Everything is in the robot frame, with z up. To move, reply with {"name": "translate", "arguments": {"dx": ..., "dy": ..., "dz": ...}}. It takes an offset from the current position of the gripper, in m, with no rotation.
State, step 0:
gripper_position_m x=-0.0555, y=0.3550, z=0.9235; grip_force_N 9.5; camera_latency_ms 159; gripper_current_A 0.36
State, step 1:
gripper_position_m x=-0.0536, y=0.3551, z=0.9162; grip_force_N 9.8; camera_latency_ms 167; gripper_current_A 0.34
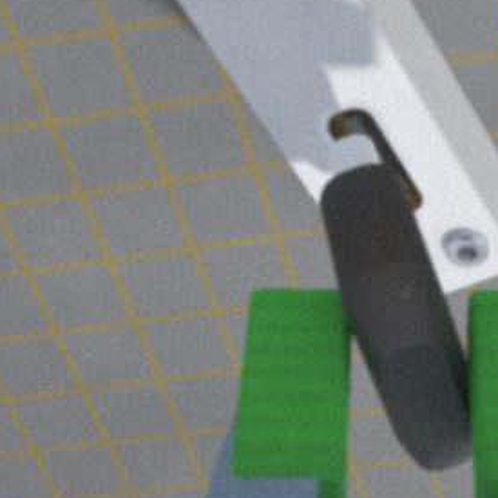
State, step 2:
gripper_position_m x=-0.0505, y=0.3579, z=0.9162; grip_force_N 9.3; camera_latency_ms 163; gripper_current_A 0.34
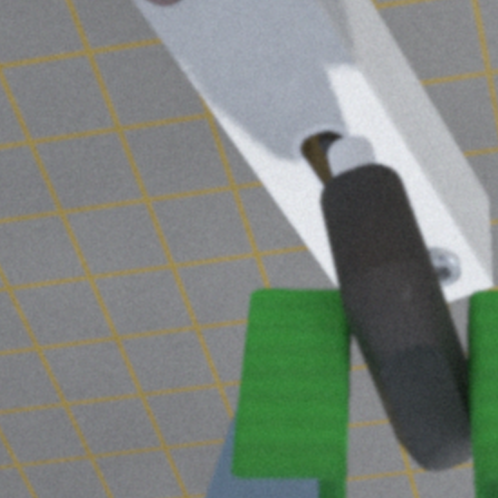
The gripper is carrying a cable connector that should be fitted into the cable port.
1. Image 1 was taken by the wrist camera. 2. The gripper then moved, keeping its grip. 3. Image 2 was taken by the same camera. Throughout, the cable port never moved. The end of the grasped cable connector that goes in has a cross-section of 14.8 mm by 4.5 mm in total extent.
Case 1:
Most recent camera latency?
163 ms

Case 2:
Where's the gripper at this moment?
x=-0.0505, y=0.3579, z=0.9162

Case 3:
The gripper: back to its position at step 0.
{"name": "translate", "arguments": {"dx": -0.0050, "dy": -0.0029, "dz": 0.0073}}
